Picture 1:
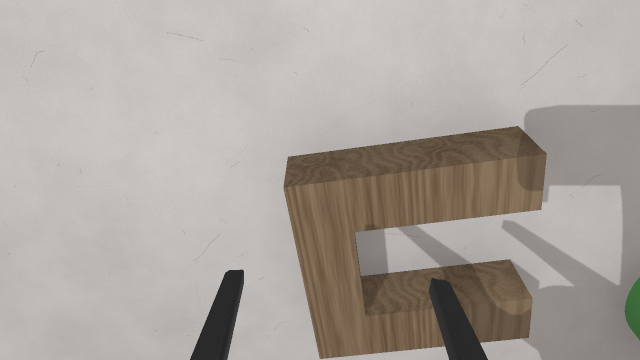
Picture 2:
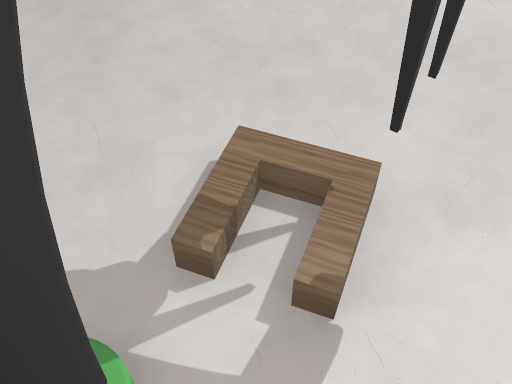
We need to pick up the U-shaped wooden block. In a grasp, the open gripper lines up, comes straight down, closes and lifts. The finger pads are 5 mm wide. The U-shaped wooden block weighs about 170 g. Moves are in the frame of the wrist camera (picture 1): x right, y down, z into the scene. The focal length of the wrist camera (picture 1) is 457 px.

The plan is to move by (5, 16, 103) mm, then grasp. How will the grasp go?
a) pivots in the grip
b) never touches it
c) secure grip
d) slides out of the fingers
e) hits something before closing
c

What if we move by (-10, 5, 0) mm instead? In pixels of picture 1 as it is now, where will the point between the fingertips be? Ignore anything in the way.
(301, 298)

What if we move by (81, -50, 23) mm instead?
(571, 120)
